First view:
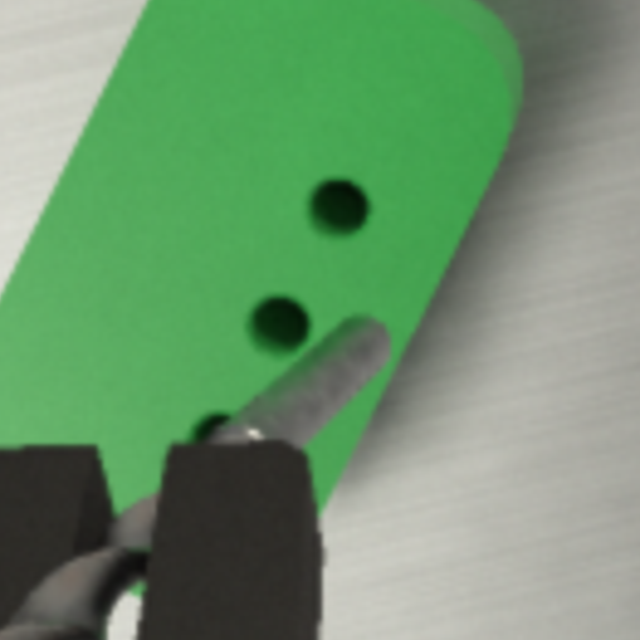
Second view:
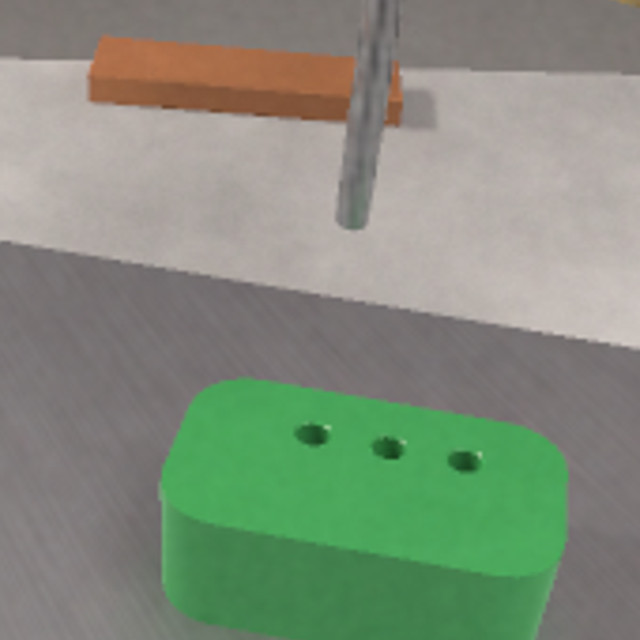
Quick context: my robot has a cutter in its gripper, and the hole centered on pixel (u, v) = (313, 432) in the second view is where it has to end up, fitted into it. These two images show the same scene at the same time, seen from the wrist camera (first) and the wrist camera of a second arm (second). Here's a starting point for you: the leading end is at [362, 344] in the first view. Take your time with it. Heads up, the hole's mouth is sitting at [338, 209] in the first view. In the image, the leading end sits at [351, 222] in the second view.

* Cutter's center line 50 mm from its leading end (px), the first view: [72, 616]
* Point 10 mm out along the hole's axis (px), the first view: [318, 235]
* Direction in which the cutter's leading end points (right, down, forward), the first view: [0.06, -0.05, 1.00]
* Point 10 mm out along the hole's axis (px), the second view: [319, 366]
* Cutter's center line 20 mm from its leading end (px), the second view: [376, 50]
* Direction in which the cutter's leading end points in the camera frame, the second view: [-0.11, 0.65, 0.75]
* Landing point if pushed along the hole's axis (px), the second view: [330, 405]
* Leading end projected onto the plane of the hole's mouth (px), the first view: [406, 261]
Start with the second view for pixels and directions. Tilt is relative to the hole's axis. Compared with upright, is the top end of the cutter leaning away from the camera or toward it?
toward
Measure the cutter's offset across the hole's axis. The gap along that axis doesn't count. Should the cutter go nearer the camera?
Yes
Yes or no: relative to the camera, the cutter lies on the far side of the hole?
Yes
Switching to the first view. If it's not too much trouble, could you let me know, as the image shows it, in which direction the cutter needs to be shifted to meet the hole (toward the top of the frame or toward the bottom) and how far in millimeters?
Toward the top of the frame, 3.7 mm
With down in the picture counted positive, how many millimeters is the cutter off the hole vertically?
3.7 mm
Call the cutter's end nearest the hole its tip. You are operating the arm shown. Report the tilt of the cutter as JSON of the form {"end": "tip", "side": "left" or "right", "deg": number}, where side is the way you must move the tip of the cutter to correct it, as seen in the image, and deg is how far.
{"end": "tip", "side": "left", "deg": 6}
